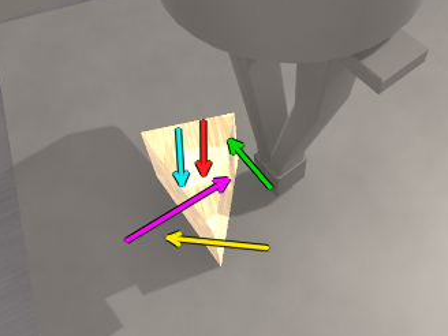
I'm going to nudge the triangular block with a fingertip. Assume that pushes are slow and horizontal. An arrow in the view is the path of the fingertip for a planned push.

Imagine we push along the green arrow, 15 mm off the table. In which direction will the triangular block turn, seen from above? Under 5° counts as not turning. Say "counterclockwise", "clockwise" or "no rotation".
counterclockwise
